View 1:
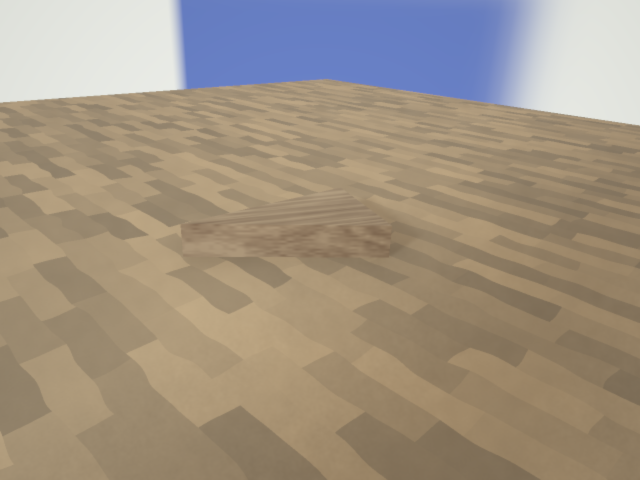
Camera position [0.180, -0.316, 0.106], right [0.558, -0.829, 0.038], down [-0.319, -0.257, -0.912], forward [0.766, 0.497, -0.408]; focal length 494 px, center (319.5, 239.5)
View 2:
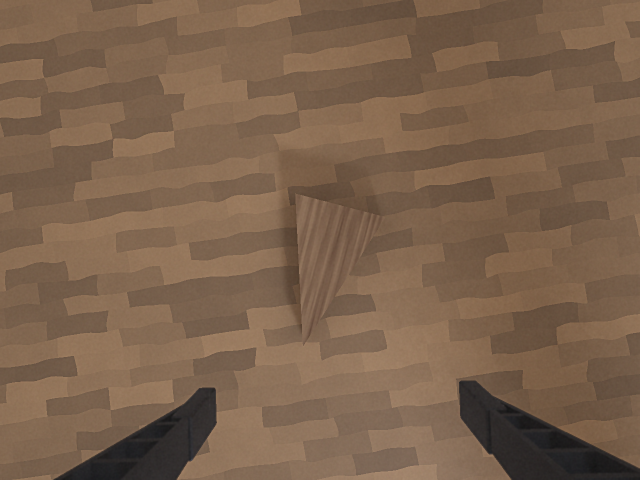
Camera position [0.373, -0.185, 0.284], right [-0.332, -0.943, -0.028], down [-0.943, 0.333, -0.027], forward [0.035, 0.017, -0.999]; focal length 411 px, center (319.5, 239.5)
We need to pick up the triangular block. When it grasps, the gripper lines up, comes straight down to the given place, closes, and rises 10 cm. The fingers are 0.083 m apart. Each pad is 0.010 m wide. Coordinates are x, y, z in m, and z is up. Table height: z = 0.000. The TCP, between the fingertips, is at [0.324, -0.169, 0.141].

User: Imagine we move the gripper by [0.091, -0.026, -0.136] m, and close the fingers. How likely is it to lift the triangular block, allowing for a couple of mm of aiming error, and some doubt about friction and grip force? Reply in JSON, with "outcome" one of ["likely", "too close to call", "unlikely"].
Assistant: {"outcome": "too close to call"}
